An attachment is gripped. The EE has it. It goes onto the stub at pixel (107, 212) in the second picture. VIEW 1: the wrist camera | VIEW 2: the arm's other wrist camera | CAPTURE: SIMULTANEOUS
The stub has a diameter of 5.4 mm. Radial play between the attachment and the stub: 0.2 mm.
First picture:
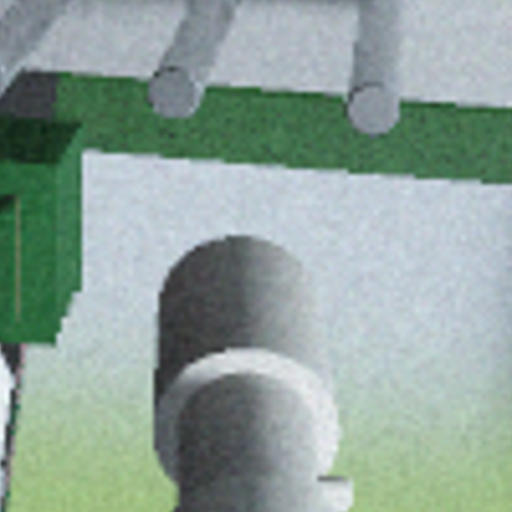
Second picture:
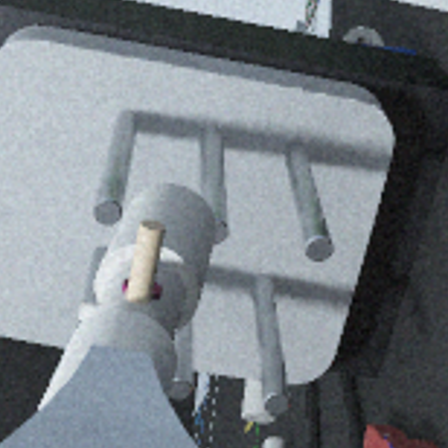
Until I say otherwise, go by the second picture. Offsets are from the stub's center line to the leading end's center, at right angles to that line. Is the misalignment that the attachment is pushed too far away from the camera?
No
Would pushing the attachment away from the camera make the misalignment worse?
No
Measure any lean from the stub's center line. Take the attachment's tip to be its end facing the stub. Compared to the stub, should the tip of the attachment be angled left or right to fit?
Left.
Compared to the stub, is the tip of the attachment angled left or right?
Right.
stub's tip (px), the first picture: [372, 110]
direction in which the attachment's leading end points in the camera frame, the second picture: [0.09, -0.24, 0.97]
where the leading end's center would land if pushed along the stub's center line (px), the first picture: [262, 208]
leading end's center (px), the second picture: [170, 225]
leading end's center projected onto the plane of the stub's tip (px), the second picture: [174, 166]
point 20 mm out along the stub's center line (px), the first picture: [366, 178]
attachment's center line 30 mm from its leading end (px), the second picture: [137, 316]
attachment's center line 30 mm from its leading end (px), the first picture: [249, 480]
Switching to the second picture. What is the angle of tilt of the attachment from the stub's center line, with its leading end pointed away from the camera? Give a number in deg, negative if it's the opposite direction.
0.5
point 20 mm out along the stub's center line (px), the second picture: [97, 262]
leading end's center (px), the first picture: [238, 309]
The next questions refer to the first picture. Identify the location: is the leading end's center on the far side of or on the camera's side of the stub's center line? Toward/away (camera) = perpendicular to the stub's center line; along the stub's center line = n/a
far side
